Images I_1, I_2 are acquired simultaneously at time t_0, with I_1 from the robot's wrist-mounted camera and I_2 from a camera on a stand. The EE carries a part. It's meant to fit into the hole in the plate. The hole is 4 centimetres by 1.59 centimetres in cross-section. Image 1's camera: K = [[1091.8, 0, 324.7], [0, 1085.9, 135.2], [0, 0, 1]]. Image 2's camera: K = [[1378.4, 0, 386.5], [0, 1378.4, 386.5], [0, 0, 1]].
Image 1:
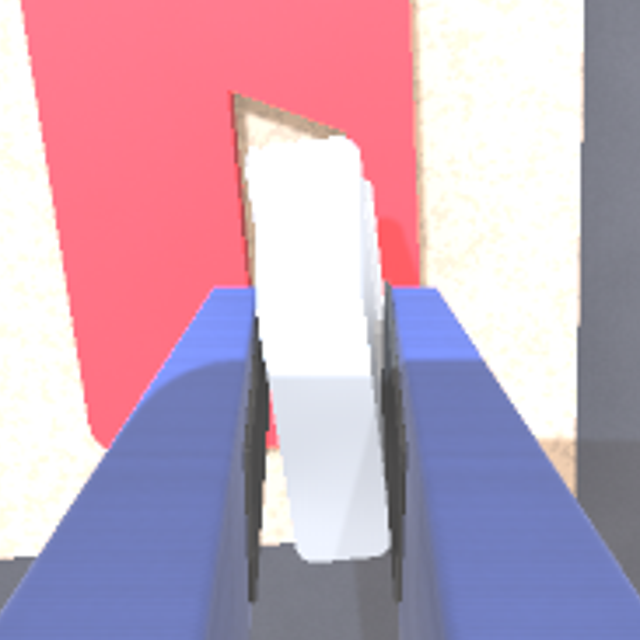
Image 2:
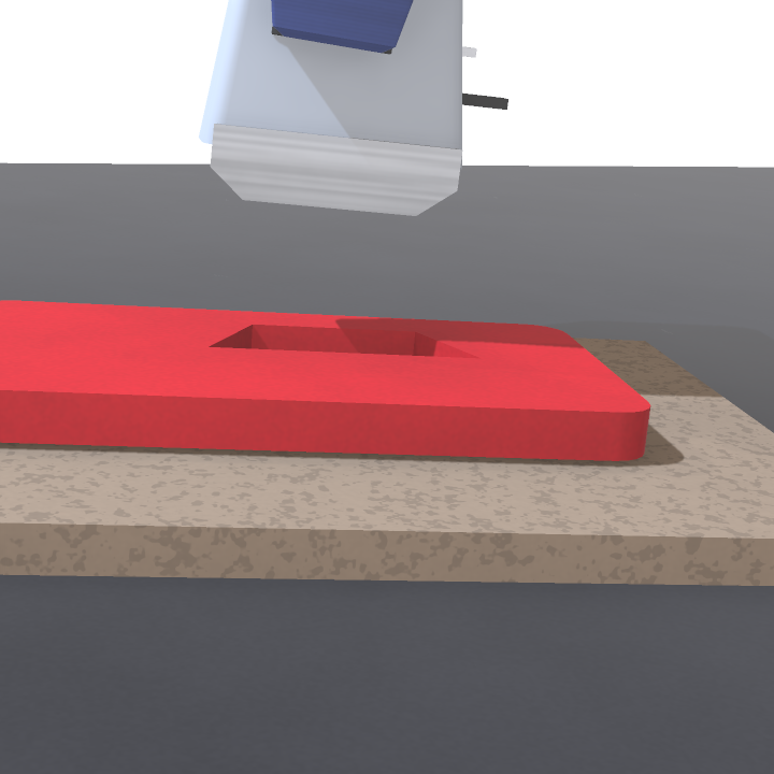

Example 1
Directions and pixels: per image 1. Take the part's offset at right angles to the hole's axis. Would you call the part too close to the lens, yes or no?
Yes
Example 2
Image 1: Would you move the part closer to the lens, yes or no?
No
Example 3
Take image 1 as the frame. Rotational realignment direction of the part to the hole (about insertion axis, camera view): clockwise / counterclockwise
clockwise
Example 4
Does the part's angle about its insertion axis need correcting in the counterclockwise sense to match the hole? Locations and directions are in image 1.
No.
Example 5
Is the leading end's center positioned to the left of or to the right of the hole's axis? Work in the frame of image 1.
right
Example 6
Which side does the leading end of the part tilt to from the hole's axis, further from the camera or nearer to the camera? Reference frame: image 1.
nearer
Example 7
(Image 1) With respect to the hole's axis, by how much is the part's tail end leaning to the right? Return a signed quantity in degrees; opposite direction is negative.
0
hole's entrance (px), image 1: (296, 218)
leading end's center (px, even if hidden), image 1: (325, 258)
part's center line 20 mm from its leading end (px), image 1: (326, 347)
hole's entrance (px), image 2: (340, 339)
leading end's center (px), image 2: (325, 203)
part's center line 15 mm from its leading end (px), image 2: (336, 102)
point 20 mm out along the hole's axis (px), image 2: (350, 207)
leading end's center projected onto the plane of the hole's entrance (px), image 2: (316, 332)
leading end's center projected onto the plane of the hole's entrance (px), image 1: (324, 196)
